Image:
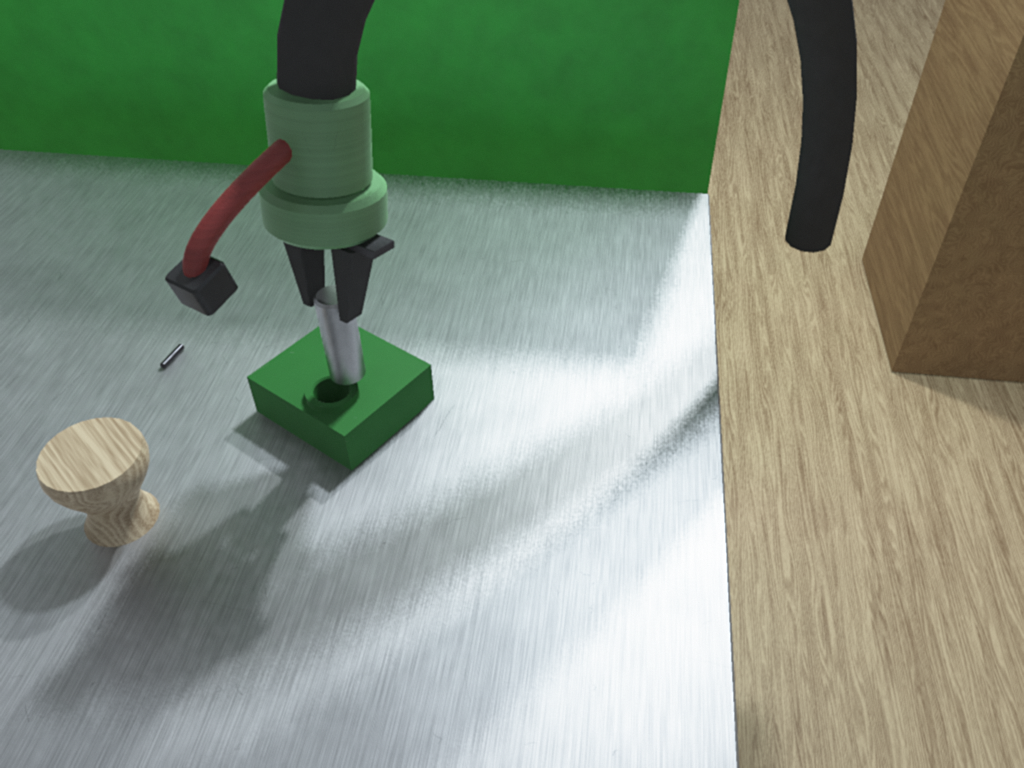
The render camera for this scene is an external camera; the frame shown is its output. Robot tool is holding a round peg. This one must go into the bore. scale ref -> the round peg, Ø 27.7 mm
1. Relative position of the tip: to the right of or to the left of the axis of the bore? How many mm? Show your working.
Tip at (348, 374), bore at (331, 389)
Gap along the axis ≈ 8.3 mm
Pushed straight in, it lands at (349, 382)
Its miss has a component of 19.1 px right
Scale that way ≈ 1.31 px/mm
Offset = 19.1 / 1.31 = 14.6 mm
Answer: 14.6 mm right
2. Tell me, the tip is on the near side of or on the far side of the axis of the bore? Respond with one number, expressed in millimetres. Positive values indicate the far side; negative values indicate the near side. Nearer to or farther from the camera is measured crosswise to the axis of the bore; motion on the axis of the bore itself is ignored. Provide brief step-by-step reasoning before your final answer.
Tip at (348, 374), bore at (331, 389)
Gap along the axis ≈ 8.3 mm
Pushed straight in, it lands at (349, 382)
Its miss has a component of 3.2 px to the far side
Scale that way ≈ 0.87 px/mm
Offset = 3.2 / 0.87 = 3.7 mm
Answer: +3.7
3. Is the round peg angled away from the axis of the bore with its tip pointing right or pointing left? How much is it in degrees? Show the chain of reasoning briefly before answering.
Tip at (348, 374)
50 mm back along its center line: (338, 324)
If it were straight, that would be at (338, 324)
The difference has a component of 0.4 px left
At about 1.39 px/mm, that's 0.4 / 1.39 = 0.3 mm
Its tail end leans asin(0.3 / 50) = 0° that way
Answer: 0 degrees
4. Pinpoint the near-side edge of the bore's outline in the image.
(333, 401)
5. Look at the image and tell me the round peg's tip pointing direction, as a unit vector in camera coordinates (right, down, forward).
[0.02, 0.73, 0.68]
